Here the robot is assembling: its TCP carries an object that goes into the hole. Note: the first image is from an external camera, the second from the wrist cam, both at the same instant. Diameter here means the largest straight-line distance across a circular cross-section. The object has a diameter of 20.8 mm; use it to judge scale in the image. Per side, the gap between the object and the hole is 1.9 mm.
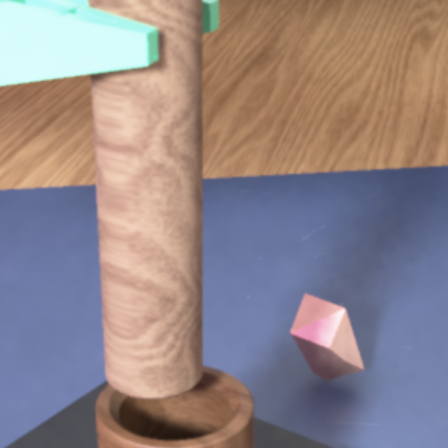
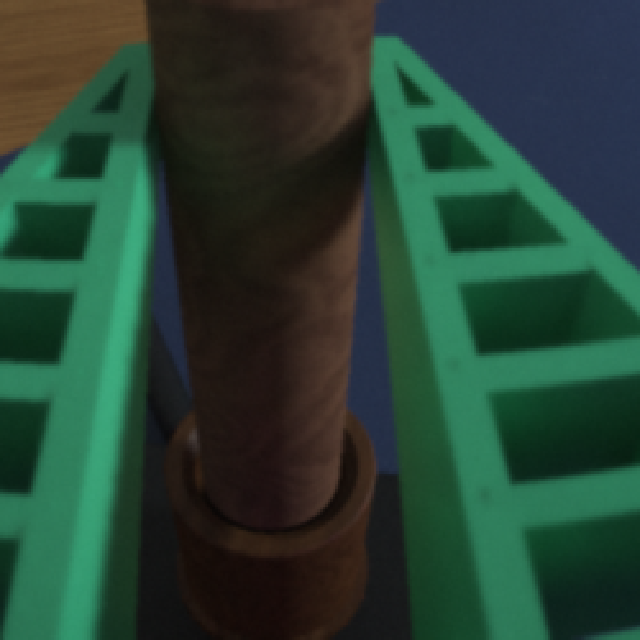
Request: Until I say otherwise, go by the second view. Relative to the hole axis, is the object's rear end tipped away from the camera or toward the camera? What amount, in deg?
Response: 1° away
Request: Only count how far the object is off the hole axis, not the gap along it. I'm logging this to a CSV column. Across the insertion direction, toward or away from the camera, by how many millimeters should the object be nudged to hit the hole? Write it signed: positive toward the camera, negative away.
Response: -5
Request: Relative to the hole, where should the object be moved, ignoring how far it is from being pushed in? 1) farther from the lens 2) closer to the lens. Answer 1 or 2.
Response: 1
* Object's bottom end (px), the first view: [154, 375]
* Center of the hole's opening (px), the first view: [174, 402]
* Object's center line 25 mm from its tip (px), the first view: [151, 271]
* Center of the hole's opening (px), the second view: [269, 463]
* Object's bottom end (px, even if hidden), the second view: [270, 473]
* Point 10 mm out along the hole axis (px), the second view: [269, 434]
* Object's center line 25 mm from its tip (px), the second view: [269, 389]
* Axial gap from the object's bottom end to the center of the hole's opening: 0.6 cm
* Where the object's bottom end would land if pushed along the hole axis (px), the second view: [271, 489]
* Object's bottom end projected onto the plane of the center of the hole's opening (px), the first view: [155, 398]
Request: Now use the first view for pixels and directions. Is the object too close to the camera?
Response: No.
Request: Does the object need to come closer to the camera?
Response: Yes.
